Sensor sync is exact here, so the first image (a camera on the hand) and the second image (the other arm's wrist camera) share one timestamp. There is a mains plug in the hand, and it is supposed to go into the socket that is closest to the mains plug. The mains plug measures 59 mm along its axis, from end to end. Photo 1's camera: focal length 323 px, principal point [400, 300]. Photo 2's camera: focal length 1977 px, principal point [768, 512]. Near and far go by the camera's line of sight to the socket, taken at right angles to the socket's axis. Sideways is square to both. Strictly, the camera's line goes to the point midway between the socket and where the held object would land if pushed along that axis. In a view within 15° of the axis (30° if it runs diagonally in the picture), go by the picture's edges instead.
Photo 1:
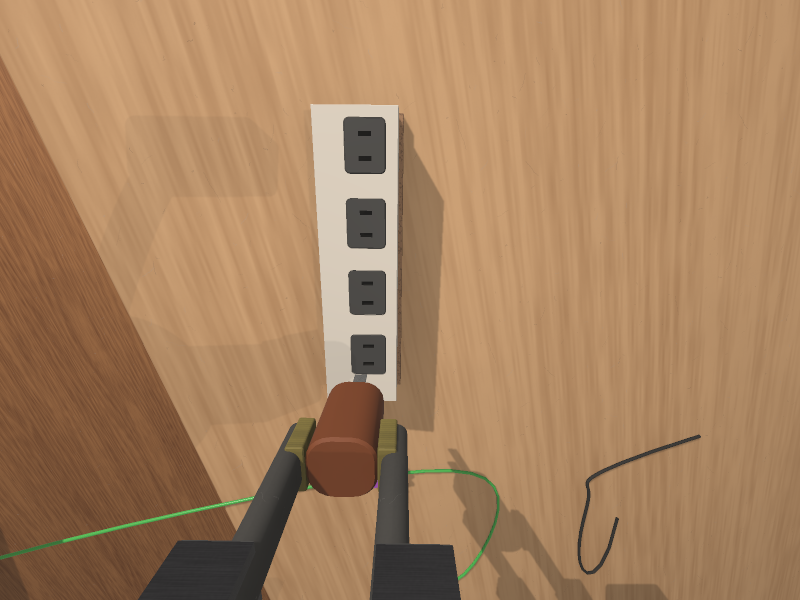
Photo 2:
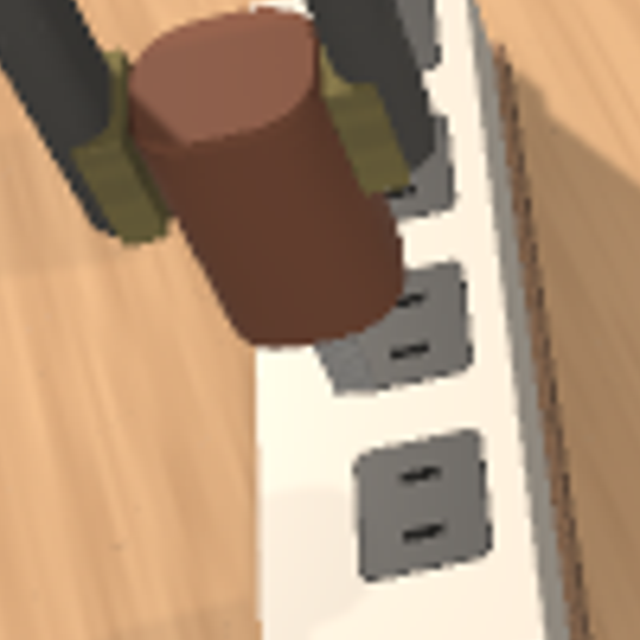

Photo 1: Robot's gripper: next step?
It's lined up and straight, so push it straight in.
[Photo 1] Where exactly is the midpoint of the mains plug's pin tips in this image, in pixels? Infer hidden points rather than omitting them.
[361, 385]
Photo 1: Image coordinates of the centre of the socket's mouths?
[368, 354]
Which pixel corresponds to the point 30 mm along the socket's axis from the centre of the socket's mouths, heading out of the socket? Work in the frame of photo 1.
[363, 377]
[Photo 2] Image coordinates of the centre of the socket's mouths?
[421, 503]
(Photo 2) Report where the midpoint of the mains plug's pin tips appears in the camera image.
[355, 359]
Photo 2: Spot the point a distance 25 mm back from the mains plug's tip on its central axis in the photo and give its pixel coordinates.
[303, 249]
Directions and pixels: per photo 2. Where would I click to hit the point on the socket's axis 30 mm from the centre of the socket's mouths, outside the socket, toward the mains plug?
[370, 393]
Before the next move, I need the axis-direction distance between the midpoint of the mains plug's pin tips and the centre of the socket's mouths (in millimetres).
38.5
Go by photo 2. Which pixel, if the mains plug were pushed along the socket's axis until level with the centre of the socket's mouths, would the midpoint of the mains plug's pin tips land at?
[422, 503]
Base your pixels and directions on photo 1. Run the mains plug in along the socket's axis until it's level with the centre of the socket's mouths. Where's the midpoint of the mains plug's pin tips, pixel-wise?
[368, 355]
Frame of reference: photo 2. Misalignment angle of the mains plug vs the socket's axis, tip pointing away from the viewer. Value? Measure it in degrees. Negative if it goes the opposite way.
0.0
